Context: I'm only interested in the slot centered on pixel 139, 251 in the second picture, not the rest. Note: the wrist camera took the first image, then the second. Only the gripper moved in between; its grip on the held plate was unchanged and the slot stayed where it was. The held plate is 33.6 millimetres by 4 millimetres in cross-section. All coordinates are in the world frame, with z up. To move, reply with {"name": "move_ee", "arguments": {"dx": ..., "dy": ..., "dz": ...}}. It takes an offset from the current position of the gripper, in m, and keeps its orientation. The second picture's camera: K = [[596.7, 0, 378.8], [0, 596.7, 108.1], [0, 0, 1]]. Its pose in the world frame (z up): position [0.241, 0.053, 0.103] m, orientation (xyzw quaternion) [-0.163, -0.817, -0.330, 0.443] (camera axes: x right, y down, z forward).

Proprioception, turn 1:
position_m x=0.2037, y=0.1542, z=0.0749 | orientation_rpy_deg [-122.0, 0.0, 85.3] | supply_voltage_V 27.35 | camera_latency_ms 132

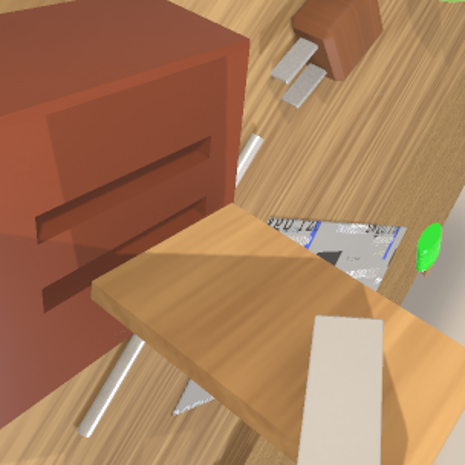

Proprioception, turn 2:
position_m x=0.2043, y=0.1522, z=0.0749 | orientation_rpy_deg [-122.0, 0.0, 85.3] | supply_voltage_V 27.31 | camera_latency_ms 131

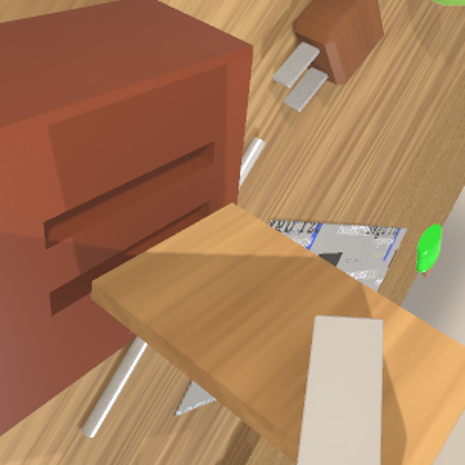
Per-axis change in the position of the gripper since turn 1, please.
x=0.0006, y=-0.0020, z=0.0000
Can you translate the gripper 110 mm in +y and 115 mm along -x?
{"name": "move_ee", "arguments": {"dx": -0.1150, "dy": 0.1100, "dz": 0.0000}}
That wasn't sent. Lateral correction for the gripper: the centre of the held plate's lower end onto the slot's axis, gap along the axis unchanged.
{"name": "move_ee", "arguments": {"dx": 0.0048, "dy": -0.0021, "dz": 0.0000}}
